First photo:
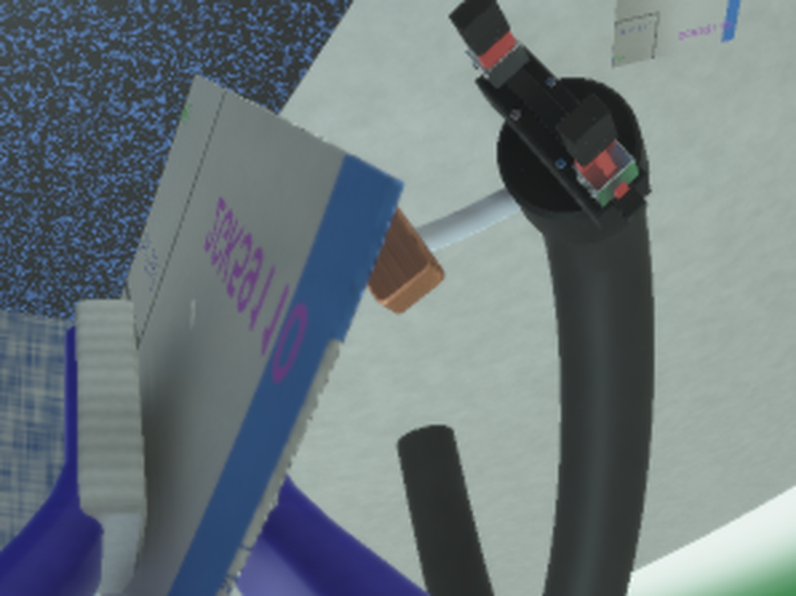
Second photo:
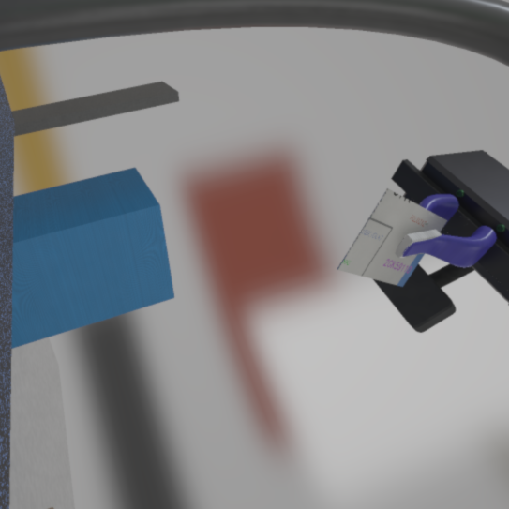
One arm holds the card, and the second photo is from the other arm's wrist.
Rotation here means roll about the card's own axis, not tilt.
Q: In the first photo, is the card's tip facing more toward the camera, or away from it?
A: away
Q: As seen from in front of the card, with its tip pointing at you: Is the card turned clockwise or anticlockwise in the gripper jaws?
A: anticlockwise
